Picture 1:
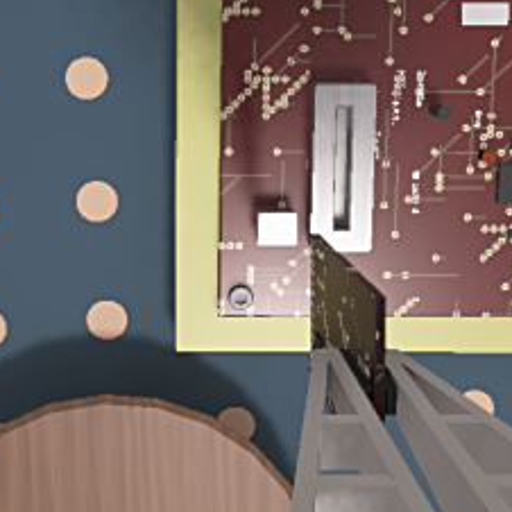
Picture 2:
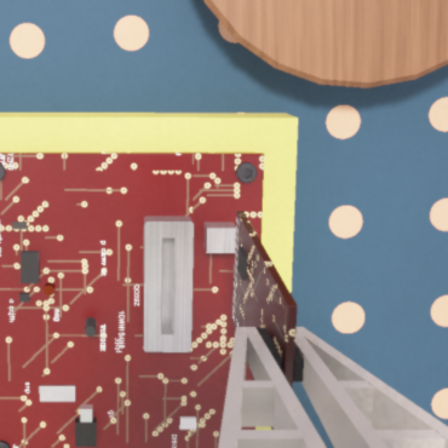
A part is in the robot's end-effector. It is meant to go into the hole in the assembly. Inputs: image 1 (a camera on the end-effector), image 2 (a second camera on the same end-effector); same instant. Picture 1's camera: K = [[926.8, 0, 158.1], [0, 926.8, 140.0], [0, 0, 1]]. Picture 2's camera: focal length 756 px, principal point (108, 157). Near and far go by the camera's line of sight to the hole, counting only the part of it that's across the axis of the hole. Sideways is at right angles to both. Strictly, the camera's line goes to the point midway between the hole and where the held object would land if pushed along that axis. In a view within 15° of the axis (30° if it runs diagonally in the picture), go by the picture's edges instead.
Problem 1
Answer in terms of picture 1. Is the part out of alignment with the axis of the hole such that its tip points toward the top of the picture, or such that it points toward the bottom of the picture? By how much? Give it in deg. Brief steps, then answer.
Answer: Tip at (314, 302)
50 mm back along its center line: (374, 388)
If it were straight, that would be at (372, 415)
The difference has a component of 27.3 px toward the top of the picture
At about 6.66 px/mm, that's 27.3 / 6.66 = 4.1 mm
Its tail end leans asin(4.1 / 50) = 5° that way, so its tip points toward the bottom of the picture
Answer: Down, 5 degrees
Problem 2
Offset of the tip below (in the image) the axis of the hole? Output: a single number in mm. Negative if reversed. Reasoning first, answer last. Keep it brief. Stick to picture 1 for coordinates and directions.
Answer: Tip at (314, 302), hole at (343, 169)
Gap along the axis ≈ 40.7 mm
Pushed straight in, it lands at (286, 247)
Its miss has a component of 78.3 px toward the bottom of the picture
Scale that way ≈ 4.12 px/mm
Offset = 78.3 / 4.12 = 19.0 mm
Answer: 19.0
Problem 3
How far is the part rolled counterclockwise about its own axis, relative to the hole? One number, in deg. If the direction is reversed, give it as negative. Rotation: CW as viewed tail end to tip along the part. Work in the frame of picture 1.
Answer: 0
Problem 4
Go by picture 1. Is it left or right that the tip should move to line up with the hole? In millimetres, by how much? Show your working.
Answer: Tip at (314, 302), hole at (343, 169)
Gap along the axis ≈ 40.7 mm
Pushed straight in, it lands at (286, 247)
Its miss has a component of 55.4 px left
Scale that way ≈ 4.21 px/mm
Offset = 55.4 / 4.21 = 13.2 mm
Answer: Right, 13.2 mm
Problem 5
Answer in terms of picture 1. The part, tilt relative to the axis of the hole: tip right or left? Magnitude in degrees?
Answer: 0 degrees
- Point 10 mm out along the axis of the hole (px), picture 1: (352, 177)
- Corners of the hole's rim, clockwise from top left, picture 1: (337, 107), (353, 107), (348, 230), (333, 230)
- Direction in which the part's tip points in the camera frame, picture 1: [0.00, -0.07, 1.00]
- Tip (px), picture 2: (237, 265)
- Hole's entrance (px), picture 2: (168, 287)
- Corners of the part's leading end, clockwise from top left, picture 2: (236, 210), (243, 210), (238, 318), (232, 318)
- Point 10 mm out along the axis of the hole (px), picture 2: (171, 298)
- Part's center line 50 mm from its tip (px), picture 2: (284, 371)
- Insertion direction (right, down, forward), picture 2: [0.00, -0.15, 0.99]
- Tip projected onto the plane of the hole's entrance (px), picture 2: (214, 224)
